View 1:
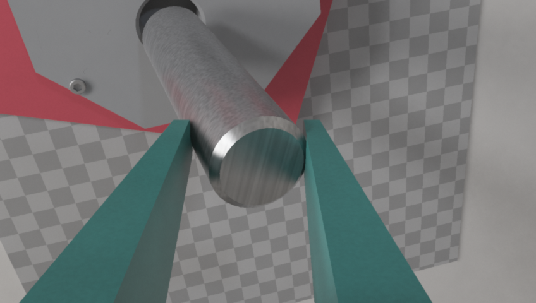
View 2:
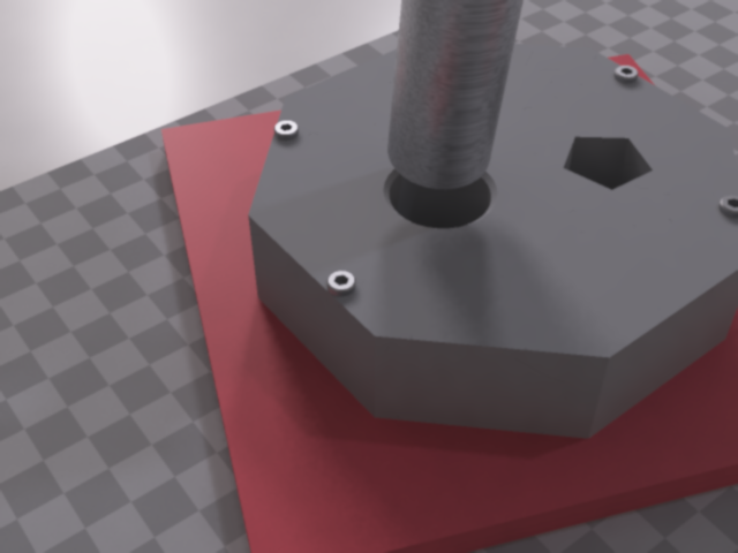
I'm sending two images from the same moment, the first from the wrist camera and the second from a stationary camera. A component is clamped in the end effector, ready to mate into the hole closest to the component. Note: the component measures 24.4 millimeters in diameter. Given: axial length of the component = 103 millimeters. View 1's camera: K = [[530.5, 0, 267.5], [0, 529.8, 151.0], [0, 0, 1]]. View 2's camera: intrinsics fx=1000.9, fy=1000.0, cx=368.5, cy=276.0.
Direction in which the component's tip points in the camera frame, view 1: [-0.34, -0.47, 0.81]
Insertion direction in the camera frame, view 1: [-0.22, -0.48, 0.85]
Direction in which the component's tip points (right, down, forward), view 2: [-0.05, 0.62, 0.78]

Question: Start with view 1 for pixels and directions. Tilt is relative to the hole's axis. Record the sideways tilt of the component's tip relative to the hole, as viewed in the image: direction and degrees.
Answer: Left, 7°

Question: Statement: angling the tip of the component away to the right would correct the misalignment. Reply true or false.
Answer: true
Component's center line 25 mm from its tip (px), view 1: [187, 57]
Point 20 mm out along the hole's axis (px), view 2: [444, 124]
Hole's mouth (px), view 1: [171, 25]
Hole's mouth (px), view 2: [440, 190]
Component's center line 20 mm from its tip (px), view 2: [447, 93]

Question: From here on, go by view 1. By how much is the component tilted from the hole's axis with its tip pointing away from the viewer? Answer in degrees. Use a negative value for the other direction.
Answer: -1
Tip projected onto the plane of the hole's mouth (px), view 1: [171, 28]

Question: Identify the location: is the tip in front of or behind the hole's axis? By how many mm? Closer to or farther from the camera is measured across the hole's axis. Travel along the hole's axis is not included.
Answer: 1.3 mm behind

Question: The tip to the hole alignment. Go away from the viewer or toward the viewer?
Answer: Toward
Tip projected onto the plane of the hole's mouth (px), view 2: [435, 192]
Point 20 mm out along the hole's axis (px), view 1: [174, 40]
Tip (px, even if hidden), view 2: [437, 157]
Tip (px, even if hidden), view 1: [173, 36]

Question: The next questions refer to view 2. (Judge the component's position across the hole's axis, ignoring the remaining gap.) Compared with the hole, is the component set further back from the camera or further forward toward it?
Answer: Further forward

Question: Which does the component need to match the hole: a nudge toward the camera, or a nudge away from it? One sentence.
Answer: It needs a nudge away from the camera.
